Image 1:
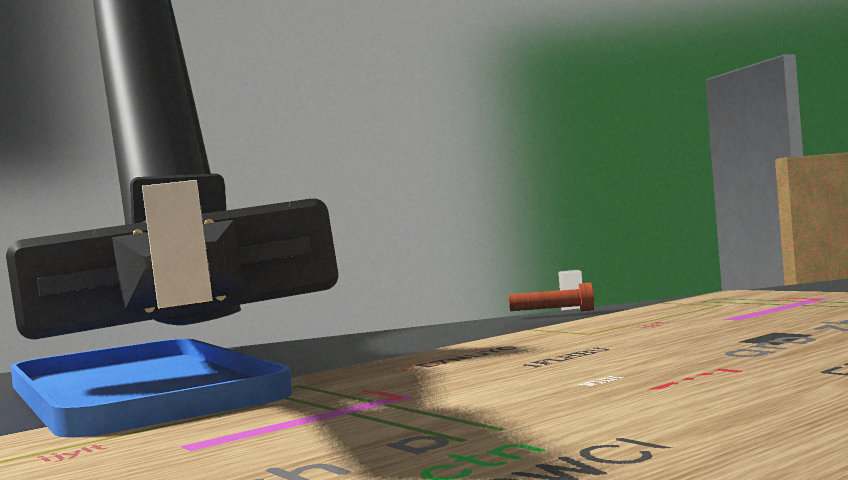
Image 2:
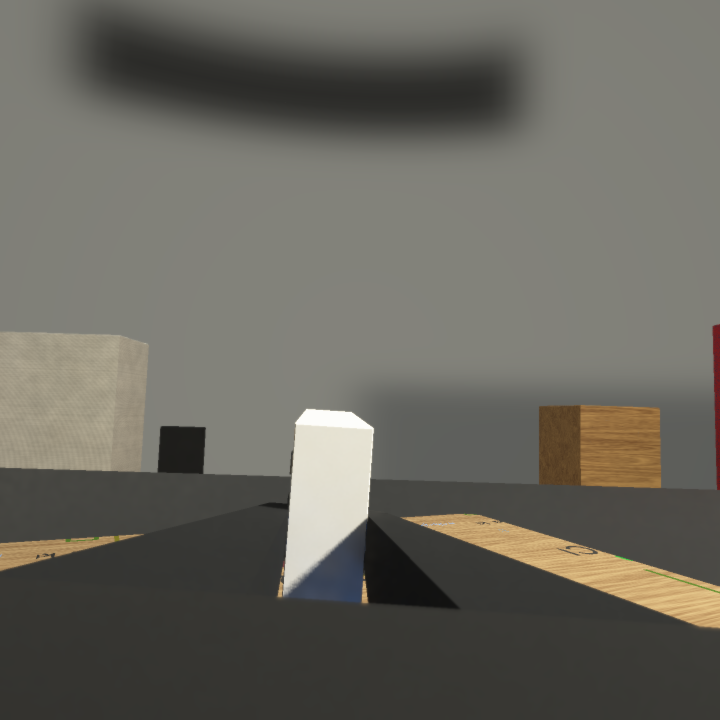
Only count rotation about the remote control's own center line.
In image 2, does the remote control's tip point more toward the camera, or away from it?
Away
